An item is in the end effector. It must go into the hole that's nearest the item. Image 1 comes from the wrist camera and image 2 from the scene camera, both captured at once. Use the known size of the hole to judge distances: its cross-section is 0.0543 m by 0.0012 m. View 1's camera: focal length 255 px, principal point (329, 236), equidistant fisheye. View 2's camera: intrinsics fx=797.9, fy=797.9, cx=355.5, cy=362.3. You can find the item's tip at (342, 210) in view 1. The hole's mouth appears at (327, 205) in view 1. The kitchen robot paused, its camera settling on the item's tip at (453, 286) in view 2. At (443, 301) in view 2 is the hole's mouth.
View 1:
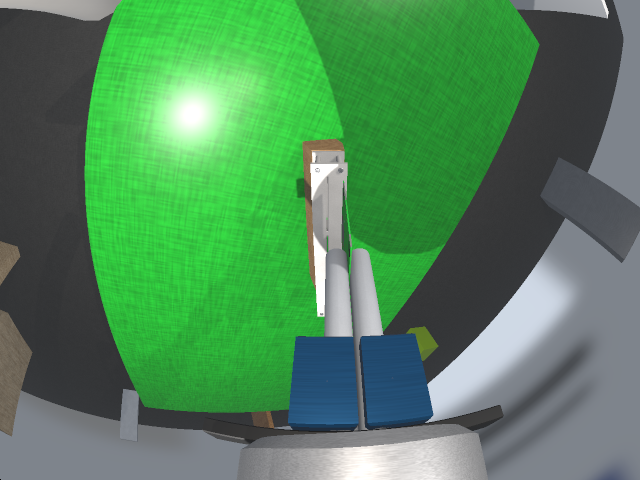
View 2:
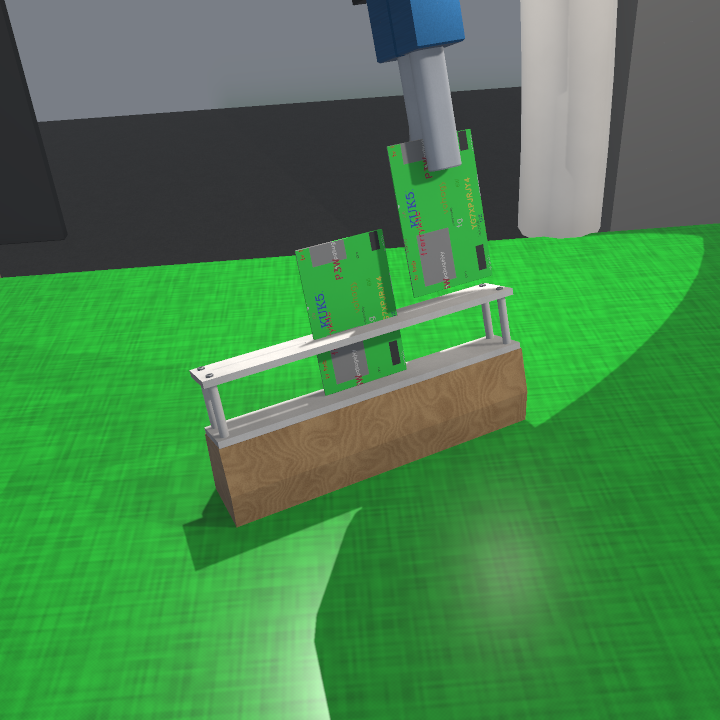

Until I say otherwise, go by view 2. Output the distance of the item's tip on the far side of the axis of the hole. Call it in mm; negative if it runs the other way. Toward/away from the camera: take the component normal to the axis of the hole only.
-11

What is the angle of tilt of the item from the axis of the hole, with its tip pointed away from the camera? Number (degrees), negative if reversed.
-1

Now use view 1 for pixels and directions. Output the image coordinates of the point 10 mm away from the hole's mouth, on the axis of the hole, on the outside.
(327, 211)

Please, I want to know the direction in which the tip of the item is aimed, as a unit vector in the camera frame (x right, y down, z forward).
[0.00, -0.58, 0.82]

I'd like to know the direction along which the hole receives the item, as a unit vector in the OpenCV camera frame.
[-0.02, -0.58, 0.82]

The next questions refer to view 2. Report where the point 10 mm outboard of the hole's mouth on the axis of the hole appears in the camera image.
(441, 285)

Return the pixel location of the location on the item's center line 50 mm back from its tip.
(439, 201)

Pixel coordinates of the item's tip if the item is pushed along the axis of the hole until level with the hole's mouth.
(456, 303)

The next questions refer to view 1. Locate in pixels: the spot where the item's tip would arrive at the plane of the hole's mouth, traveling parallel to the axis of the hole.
(341, 204)

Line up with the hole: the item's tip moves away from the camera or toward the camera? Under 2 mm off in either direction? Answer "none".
none
